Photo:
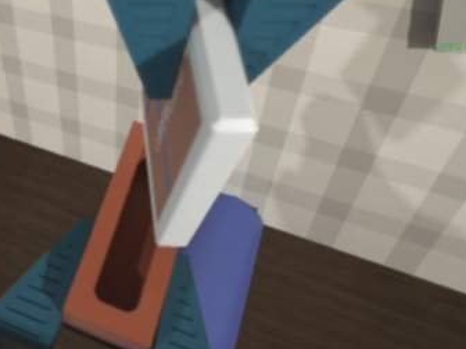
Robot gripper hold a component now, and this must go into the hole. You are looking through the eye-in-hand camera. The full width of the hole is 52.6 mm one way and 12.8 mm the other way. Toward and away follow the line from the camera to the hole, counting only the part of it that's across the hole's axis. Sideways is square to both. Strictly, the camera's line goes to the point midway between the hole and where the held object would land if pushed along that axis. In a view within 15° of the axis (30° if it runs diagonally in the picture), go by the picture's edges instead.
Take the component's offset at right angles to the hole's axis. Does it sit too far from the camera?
Yes.

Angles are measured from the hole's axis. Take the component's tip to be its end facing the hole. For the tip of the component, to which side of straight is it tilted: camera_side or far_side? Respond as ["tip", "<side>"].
["tip", "camera_side"]

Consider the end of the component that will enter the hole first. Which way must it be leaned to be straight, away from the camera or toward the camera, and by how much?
Away from the camera, 1.7°

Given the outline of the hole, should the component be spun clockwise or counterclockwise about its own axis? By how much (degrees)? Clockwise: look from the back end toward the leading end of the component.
21.4° clockwise

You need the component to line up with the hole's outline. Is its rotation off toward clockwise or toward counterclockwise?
It's off toward counterclockwise.

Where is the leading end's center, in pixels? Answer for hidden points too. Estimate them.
(160, 161)

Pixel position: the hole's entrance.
(140, 219)

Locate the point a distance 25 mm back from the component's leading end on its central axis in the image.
(179, 110)

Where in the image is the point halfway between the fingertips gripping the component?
(187, 86)

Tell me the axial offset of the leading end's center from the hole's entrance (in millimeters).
21.4

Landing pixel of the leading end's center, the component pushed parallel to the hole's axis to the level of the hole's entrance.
(148, 193)

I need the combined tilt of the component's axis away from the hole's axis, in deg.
1.7
